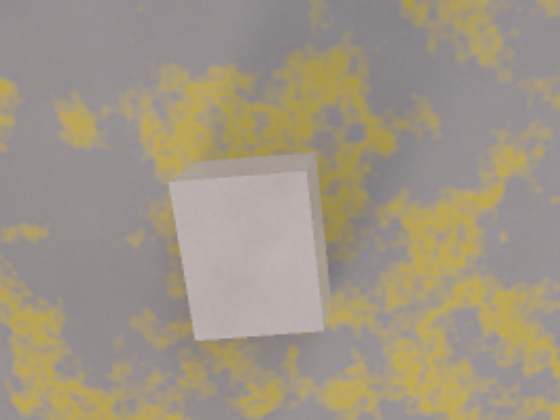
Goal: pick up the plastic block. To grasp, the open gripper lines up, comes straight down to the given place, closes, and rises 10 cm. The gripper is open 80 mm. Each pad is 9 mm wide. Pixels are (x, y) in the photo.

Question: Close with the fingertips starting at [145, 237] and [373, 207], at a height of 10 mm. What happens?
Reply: It's held firmly, and lifts cleanly.
